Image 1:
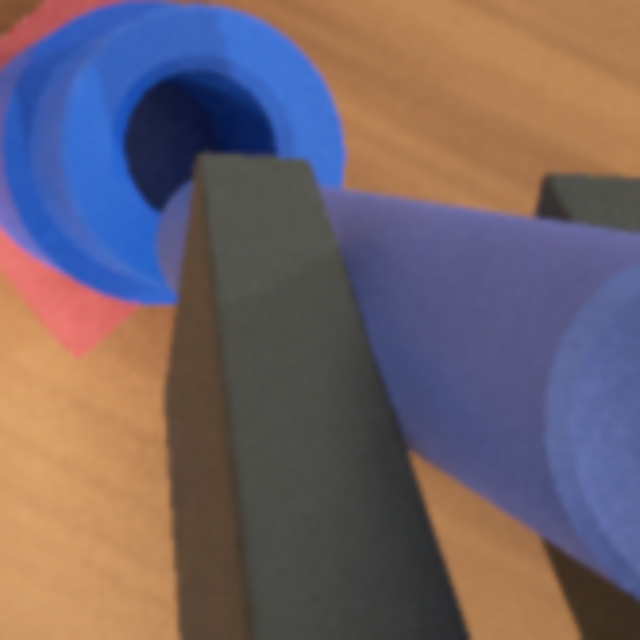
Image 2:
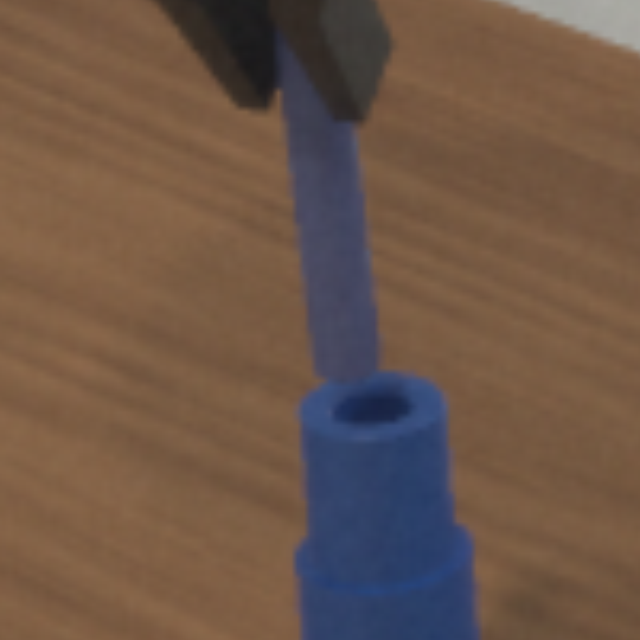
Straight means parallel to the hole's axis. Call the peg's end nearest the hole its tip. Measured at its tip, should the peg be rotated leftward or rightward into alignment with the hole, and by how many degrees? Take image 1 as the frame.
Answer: Leftward, 1.6°
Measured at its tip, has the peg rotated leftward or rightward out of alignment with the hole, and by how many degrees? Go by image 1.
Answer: Rightward, 1.6°
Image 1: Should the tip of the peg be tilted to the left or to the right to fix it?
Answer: The tip should be tilted to the left.
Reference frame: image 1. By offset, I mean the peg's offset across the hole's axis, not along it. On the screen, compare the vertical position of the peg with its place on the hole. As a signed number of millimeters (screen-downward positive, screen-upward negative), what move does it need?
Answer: -5.6 mm
